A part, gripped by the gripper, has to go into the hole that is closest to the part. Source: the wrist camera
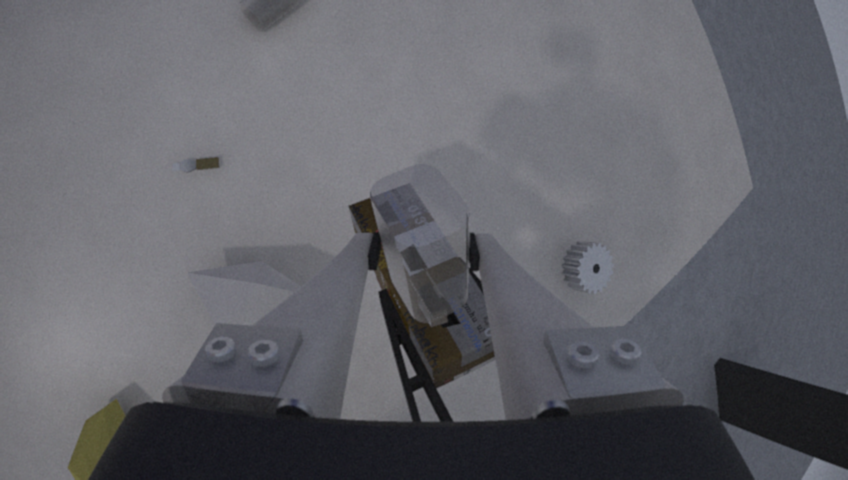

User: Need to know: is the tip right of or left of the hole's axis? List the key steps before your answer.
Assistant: Tip at (432, 313), hole at (444, 313)
Gap along the axis ≈ 9.8 mm
Pushed straight in, it lands at (432, 324)
Its miss has a component of 12.0 px left
Scale that way ≈ 2.38 px/mm
Offset = 12.0 / 2.38 = 5.0 mm
Answer: left
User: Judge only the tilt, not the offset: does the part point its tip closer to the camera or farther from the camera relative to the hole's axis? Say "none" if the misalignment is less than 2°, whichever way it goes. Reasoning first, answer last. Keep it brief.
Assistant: If it were straight, the part would be seen about 28° from end-on
It's seen about 27° from end-on
Its back end leans 28 - 27 = 1° closer to the camera, so its tip points farther from the camera
Answer: none
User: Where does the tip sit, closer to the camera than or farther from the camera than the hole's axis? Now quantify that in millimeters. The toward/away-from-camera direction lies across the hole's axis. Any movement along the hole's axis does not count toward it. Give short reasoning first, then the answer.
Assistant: Tip at (432, 313), hole at (444, 313)
Gap along the axis ≈ 9.8 mm
Pushed straight in, it lands at (432, 324)
Its miss has a component of 11.5 px closer to the camera
Scale that way ≈ 2.11 px/mm
Offset = 11.5 / 2.11 = 5.5 mm
Answer: closer, 5.5 mm
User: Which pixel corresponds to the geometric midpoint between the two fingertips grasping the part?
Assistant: (423, 239)
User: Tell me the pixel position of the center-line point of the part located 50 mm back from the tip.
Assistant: (422, 238)
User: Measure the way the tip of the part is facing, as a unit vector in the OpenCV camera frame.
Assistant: [0.07, 0.59, 0.80]
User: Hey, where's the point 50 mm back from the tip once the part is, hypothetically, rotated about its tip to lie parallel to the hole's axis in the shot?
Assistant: (429, 236)
